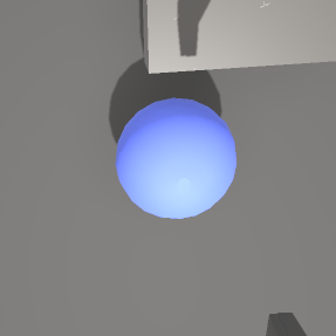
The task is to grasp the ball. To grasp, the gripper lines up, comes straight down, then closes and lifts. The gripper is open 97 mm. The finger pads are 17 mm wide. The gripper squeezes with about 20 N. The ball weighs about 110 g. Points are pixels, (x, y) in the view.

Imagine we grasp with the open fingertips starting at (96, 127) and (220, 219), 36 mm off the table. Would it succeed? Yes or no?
Yes
